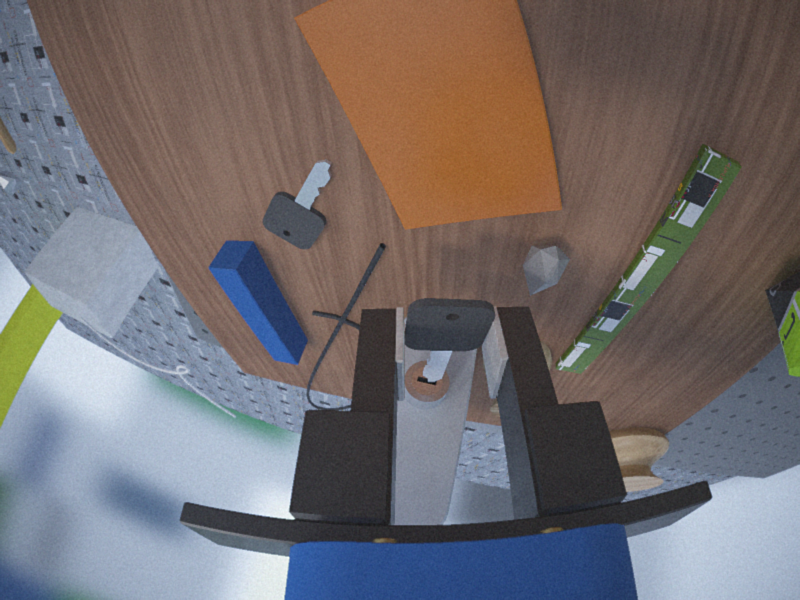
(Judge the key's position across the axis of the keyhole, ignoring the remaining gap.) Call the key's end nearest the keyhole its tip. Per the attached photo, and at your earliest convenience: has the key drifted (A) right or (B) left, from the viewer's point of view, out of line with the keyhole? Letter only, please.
A

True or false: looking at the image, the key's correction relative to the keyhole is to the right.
False

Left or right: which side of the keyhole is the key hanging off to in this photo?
right

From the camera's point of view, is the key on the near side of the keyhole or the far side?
The near side.

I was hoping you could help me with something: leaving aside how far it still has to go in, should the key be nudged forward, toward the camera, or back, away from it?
back

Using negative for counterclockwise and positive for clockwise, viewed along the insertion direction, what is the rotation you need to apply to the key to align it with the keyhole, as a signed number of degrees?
+13°

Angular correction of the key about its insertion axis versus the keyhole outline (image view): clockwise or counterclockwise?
clockwise
